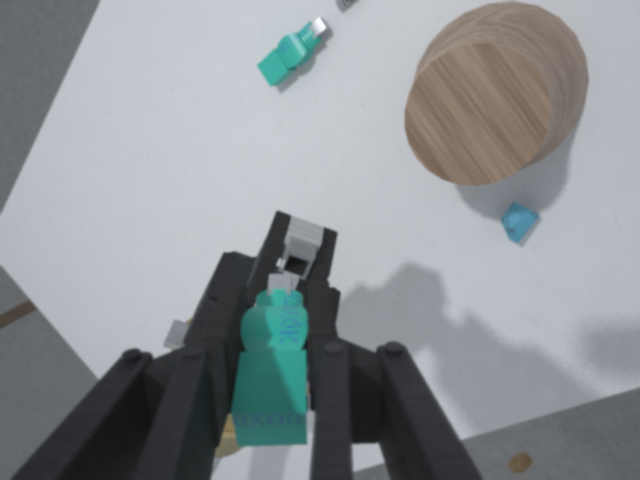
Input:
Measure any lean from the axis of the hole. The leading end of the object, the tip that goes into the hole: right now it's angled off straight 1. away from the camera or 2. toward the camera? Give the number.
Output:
1
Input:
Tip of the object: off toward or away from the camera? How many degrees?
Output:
Away, 2°
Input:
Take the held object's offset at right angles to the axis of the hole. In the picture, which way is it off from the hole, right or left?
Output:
left
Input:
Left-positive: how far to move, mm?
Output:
-4.5 mm
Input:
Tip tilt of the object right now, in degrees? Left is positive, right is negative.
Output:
+6°
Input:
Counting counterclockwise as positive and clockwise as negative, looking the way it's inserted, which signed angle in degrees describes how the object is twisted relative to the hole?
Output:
21°
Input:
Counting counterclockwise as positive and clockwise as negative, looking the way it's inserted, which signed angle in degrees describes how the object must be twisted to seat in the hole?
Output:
-21°
